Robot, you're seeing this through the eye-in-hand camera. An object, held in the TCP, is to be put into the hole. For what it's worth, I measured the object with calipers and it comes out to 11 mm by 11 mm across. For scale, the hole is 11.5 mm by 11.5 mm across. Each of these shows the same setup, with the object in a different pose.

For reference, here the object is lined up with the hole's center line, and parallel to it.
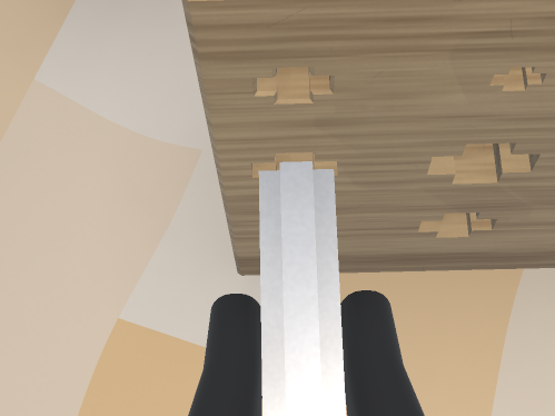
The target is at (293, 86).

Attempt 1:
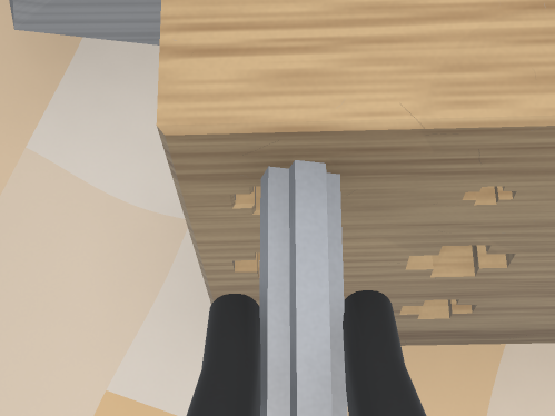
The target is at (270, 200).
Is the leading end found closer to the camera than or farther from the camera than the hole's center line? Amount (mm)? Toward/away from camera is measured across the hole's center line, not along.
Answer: 10.8 mm closer

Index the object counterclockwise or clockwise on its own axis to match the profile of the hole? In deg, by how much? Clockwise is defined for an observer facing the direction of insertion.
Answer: 16 degrees counterclockwise

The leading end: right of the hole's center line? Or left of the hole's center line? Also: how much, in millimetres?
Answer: 4.7 mm right

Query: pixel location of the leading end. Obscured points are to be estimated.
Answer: (300, 176)

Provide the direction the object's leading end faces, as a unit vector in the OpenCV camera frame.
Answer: [0.01, -0.88, 0.48]

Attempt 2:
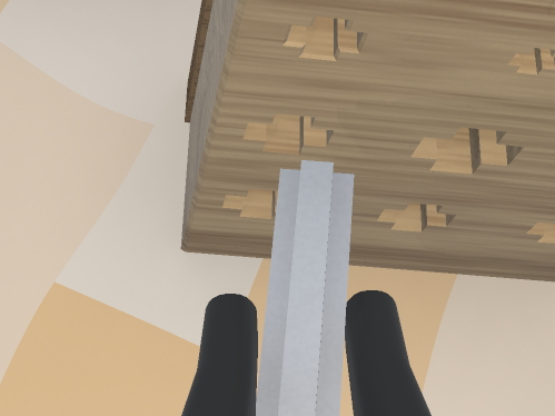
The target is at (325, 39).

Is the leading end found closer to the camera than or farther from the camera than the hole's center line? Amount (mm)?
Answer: 4.1 mm farther

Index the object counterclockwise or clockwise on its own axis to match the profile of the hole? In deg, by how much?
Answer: 11 degrees clockwise

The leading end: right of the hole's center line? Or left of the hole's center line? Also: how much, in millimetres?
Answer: 1.2 mm left

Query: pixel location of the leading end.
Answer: (316, 178)

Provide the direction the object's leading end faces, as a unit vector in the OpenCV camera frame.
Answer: [0.10, -0.84, 0.53]

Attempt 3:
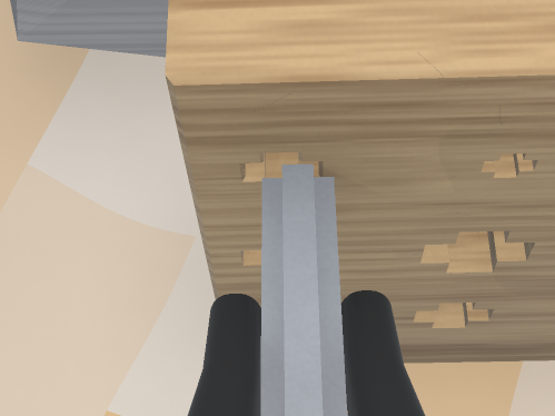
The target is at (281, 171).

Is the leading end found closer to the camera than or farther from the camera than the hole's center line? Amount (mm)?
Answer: 2.6 mm farther

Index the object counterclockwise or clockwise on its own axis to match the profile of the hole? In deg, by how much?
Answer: 0 degrees

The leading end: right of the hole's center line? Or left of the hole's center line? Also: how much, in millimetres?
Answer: 2.5 mm right

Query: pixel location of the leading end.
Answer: (298, 187)

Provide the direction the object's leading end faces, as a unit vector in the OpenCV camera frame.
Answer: [0.01, -0.72, 0.69]

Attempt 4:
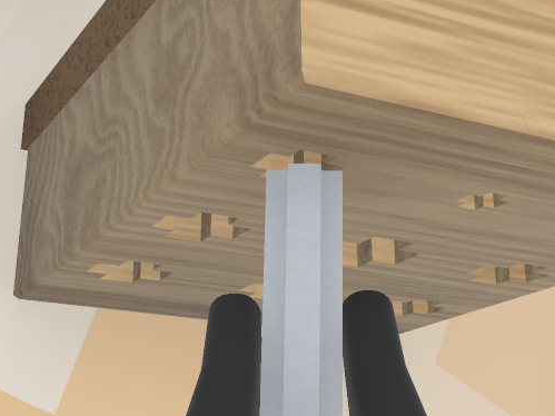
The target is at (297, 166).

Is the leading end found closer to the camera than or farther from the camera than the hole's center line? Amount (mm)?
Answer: 1.7 mm closer

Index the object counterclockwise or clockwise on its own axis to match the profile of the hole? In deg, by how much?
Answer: 30 degrees clockwise

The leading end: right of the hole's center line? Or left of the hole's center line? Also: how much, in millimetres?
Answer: 1.0 mm right

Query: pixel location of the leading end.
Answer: (304, 174)

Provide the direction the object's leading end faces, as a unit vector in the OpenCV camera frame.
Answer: [0.03, -0.93, 0.36]

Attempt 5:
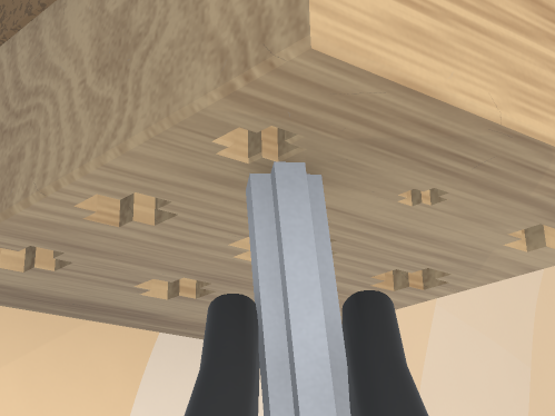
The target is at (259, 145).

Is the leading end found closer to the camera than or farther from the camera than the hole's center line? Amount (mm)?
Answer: 11.2 mm farther

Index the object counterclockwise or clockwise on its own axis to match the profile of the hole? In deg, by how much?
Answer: 31 degrees clockwise

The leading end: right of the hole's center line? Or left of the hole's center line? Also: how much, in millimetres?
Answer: 3.4 mm right

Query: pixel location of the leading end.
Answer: (283, 182)

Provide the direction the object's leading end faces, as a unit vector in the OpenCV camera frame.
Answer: [-0.08, -0.79, 0.61]

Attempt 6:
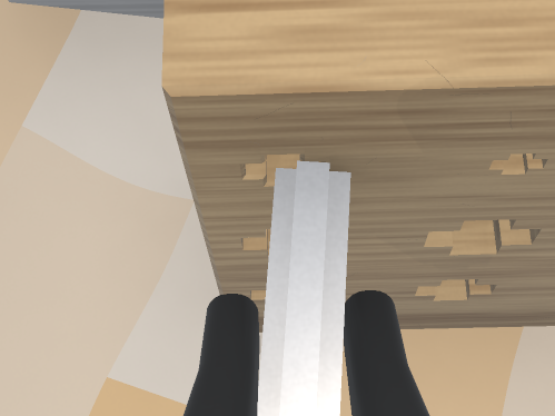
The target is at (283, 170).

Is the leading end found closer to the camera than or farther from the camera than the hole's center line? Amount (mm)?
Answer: 0.7 mm farther

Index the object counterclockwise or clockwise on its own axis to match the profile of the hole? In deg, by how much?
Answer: 0 degrees

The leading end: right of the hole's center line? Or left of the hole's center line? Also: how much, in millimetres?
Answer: 4.4 mm right

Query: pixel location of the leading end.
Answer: (313, 176)

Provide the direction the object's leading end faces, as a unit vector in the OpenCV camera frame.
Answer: [0.08, -0.89, 0.44]

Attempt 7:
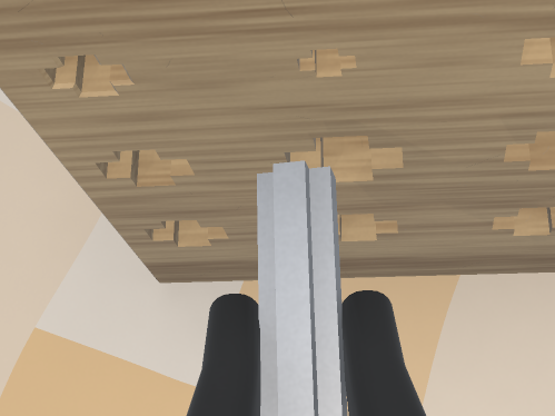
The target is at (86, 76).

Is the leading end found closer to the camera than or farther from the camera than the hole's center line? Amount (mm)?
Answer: 8.4 mm farther

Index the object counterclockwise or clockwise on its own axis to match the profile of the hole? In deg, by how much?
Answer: 5 degrees clockwise

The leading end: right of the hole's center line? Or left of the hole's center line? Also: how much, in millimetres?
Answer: 31.3 mm right

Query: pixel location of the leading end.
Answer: (296, 175)

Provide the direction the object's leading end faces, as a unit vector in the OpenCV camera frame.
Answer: [-0.01, -0.90, 0.44]
